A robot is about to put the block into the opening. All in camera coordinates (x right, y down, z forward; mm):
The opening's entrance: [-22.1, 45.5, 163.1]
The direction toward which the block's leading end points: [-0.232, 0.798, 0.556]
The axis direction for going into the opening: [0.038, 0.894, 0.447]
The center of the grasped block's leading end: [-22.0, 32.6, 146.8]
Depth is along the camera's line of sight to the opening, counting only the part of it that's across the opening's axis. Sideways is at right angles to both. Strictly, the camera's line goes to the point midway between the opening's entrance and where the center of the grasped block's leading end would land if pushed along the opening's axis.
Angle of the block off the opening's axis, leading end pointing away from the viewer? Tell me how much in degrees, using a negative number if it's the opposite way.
11

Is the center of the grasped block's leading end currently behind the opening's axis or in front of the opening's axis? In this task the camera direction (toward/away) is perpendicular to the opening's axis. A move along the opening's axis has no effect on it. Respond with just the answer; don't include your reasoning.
In front

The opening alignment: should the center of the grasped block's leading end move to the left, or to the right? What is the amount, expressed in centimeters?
0.10 cm right

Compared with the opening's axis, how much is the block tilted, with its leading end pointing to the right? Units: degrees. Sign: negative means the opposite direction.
-13
